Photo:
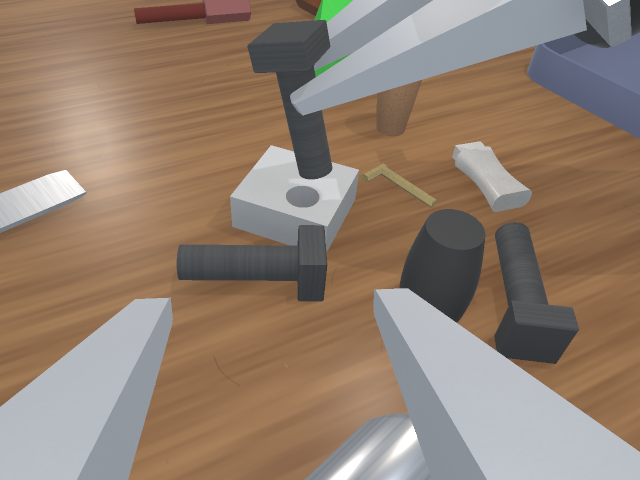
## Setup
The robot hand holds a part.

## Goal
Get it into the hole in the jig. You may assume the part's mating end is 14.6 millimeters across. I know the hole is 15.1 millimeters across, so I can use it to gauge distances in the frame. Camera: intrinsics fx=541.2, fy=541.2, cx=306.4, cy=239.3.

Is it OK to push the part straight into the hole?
Not yet. Tilt the part's upper end 13.5° right and 6.6° closer to the camera, pivoting on its leading end. Move the part 5.0 mm left and 0.9 mm closer to the camera. Then slide it straight in.

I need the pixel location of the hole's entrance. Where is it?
[302, 196]

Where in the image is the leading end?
[315, 170]

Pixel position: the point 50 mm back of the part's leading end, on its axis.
[292, 55]

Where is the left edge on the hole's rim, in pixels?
[285, 195]

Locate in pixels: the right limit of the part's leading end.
[332, 167]

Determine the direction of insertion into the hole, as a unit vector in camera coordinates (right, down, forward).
[-0.04, 0.71, 0.70]

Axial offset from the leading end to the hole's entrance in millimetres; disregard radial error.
14.4 mm

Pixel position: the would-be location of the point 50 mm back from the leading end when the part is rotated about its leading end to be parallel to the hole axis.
[323, 60]

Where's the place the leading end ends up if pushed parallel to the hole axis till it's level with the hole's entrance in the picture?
[313, 195]

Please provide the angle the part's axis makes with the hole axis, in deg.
15.0°
